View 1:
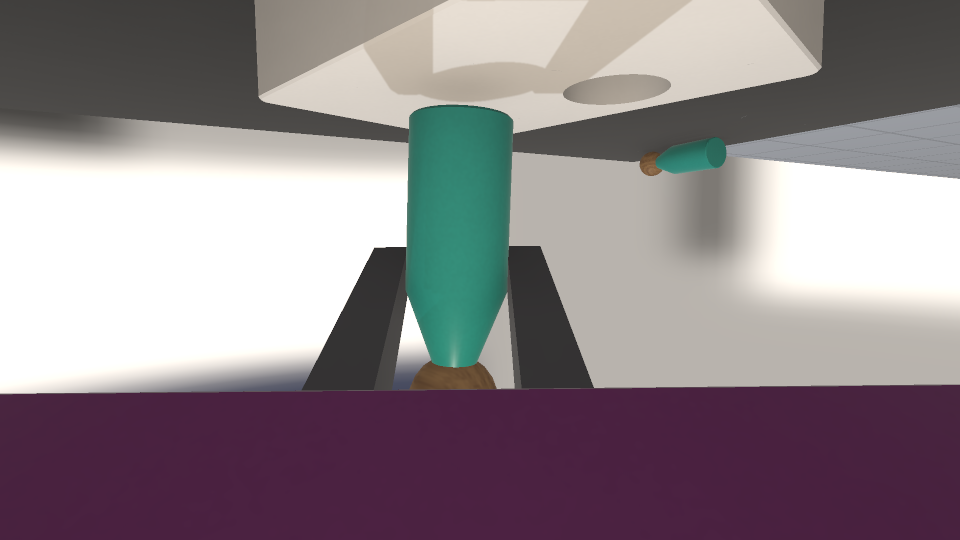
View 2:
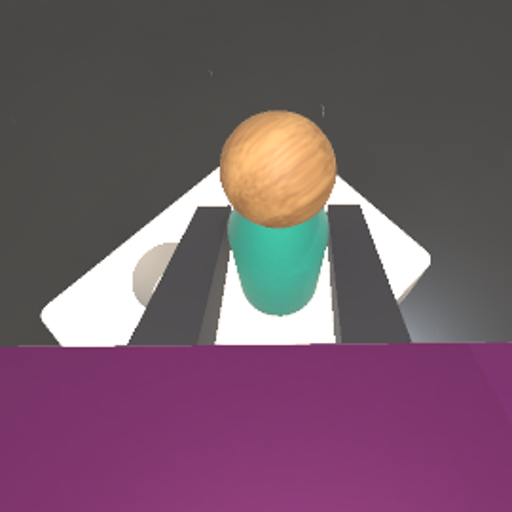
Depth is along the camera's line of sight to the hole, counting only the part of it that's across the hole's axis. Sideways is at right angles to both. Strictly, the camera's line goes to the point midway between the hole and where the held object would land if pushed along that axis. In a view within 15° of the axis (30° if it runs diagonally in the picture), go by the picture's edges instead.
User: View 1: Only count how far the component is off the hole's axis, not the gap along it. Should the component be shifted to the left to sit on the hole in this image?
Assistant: No

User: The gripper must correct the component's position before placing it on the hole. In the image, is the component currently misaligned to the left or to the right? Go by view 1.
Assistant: To the left

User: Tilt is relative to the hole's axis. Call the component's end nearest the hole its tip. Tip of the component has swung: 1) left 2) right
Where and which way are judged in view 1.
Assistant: 2

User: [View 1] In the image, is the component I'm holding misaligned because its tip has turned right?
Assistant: Yes

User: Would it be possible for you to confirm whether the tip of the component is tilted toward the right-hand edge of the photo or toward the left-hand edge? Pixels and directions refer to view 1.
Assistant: It is tilted toward the right-hand edge.

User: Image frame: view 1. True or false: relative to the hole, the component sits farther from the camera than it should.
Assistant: False

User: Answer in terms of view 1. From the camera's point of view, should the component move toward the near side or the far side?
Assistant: Toward the far side.
